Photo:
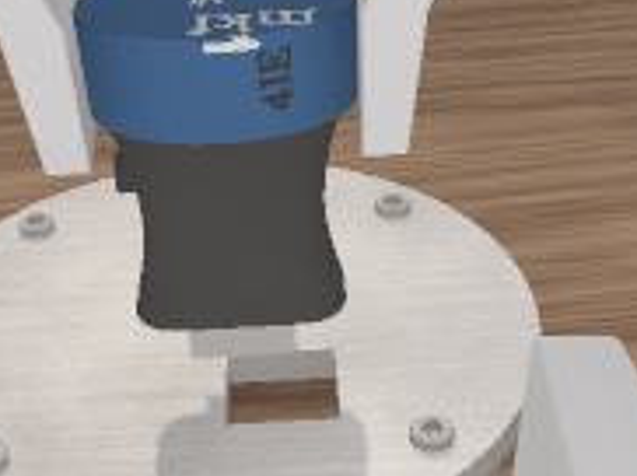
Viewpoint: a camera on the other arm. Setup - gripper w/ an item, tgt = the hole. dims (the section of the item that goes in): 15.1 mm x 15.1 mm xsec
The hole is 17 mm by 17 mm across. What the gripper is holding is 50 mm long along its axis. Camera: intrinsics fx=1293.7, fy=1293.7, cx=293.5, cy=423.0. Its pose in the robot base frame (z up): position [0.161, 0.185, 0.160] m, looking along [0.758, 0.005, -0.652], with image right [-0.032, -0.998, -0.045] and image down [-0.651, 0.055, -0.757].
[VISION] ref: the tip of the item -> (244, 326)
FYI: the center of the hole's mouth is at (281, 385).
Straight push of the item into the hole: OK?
No. Shift the item 4.9 mm right and 1.1 mm towards the camera. Then push it straight in.
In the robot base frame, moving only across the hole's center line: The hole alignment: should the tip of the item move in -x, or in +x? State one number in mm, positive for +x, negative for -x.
-1.0
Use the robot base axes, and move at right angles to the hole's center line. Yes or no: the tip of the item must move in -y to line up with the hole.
Yes
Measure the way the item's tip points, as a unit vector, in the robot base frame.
[0.00, 0.00, -1.00]
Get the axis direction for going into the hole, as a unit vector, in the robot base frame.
[0.00, 0.00, -1.00]
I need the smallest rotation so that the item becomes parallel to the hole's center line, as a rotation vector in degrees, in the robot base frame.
[0, 0, 0]
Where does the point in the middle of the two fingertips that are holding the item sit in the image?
(226, 128)
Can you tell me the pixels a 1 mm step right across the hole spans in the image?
6.5
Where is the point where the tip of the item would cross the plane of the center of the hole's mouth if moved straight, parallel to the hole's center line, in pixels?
(249, 383)
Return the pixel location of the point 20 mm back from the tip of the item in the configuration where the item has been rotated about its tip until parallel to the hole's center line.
(234, 209)
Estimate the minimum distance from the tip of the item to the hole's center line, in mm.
5.0
